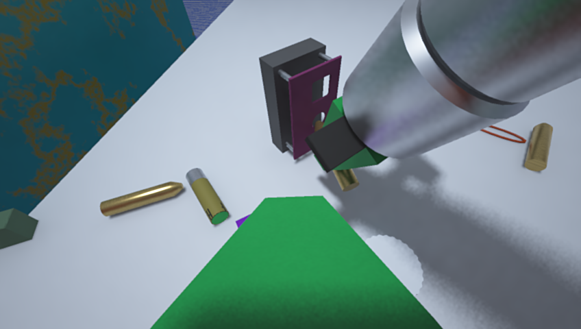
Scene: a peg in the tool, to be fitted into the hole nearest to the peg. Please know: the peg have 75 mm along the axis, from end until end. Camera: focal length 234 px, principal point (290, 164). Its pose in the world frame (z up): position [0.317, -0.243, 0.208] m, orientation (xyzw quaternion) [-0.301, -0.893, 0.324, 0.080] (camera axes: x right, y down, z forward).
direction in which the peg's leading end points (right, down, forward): [-0.33, -0.83, 0.45]
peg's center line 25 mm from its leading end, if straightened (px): (334, 135)
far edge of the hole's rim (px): (323, 123)
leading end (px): (318, 122)
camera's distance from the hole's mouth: 24.9 cm
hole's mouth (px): (319, 120)

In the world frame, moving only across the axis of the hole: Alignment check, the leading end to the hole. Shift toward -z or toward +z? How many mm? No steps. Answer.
1.7 mm -z

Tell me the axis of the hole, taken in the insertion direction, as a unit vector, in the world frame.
[0.00, -1.00, 0.00]

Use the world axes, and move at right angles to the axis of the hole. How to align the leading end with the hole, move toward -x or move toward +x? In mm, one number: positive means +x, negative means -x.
-4.6

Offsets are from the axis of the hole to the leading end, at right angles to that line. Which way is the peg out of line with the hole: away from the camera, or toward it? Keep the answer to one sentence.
It is out of line toward the camera.

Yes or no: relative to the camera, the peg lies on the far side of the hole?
No
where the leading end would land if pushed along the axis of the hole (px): (316, 121)

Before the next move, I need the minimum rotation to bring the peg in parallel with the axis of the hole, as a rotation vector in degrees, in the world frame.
[11, 0, 17]

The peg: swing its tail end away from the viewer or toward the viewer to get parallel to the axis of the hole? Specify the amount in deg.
2 degrees away

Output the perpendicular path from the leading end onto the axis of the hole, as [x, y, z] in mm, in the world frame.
[-4.6, 0.0, -1.7]
